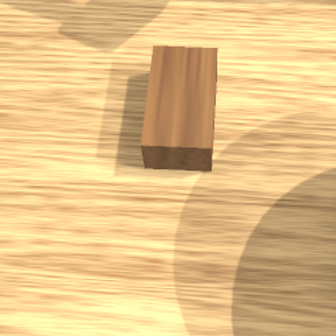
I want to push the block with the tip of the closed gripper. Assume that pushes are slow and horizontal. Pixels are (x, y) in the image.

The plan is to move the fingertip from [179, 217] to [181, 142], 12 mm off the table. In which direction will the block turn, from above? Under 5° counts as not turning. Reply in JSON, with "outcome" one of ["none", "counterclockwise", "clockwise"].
{"outcome": "none"}
